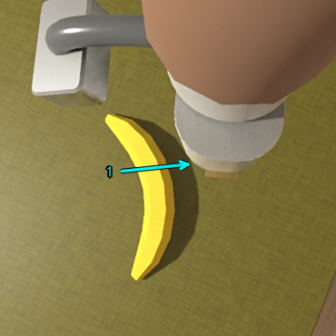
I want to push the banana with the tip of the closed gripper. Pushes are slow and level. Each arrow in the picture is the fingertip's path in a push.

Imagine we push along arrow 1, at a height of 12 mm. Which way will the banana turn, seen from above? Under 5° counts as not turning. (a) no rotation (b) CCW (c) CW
c
